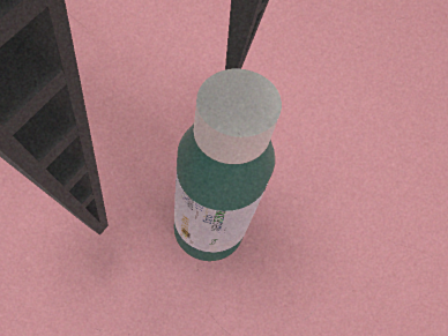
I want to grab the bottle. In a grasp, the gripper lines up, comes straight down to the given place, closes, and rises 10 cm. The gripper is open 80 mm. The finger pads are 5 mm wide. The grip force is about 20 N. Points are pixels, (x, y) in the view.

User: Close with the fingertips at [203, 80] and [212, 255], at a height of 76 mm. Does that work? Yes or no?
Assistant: Yes
